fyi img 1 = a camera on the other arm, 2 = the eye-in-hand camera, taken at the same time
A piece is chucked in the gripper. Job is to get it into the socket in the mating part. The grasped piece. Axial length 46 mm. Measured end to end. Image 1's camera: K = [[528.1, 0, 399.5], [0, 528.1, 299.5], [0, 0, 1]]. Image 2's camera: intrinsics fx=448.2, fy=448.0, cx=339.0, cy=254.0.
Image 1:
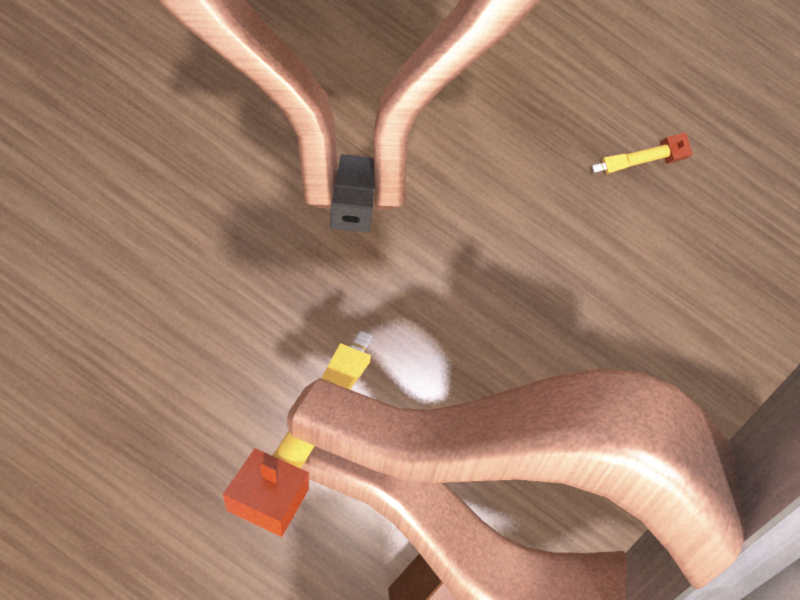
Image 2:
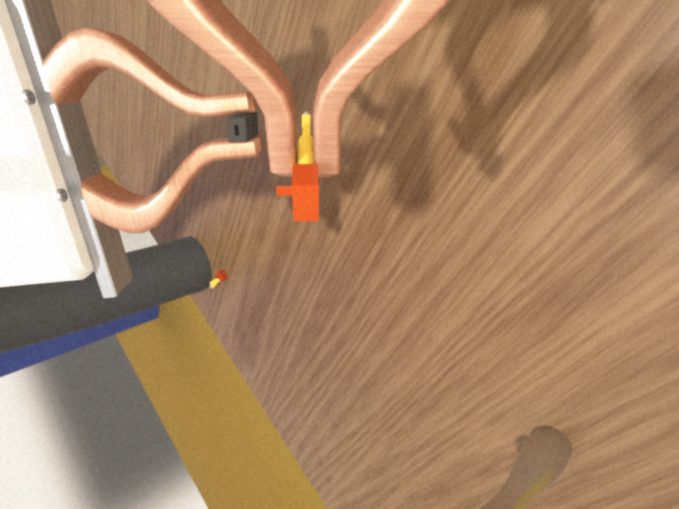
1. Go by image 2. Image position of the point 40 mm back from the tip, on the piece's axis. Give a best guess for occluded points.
(305, 189)

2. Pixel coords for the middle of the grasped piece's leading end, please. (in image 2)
(306, 116)

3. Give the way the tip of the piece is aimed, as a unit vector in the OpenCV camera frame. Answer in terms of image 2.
[-0.05, -0.69, 0.72]

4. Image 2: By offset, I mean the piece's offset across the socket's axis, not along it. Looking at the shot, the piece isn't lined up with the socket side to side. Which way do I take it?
Left

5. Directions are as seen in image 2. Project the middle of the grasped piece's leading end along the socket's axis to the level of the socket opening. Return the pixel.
(308, 113)

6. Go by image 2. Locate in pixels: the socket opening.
(236, 130)

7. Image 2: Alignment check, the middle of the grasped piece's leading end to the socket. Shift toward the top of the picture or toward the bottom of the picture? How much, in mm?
Down, 5.4 mm

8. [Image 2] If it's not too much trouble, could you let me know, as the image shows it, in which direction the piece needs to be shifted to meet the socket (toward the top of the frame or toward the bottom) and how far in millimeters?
Toward the bottom of the frame, 5.4 mm

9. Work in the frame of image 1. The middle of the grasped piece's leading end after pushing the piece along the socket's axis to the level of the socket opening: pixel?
(368, 309)

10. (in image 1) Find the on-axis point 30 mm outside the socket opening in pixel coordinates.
(337, 316)

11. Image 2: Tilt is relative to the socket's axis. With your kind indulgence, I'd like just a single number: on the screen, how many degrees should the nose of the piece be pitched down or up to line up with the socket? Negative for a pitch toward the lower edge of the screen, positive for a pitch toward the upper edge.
-21°

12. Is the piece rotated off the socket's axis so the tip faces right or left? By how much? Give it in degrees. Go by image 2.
Left, 3 degrees

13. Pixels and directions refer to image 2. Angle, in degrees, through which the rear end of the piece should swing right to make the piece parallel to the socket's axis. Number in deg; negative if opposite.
-3

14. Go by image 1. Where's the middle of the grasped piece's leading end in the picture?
(366, 334)

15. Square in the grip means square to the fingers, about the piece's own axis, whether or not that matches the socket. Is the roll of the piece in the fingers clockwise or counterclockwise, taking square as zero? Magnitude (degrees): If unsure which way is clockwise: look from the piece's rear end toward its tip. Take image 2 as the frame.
Clockwise, 1 degree

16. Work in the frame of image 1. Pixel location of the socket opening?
(350, 219)

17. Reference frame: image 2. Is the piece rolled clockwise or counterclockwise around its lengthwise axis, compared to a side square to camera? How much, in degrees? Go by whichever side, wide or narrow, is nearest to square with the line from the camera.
Counterclockwise, 2 degrees

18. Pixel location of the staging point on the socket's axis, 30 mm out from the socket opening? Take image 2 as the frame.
(213, 143)

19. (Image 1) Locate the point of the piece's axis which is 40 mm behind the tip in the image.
(271, 485)

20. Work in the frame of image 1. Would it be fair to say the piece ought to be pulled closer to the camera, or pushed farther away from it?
pulled

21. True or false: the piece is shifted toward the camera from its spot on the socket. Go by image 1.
False
